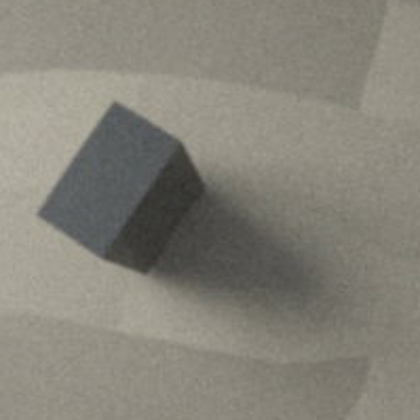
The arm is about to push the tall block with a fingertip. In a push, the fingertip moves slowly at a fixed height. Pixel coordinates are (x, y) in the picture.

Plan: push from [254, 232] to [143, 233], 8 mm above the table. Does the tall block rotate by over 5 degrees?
Yes
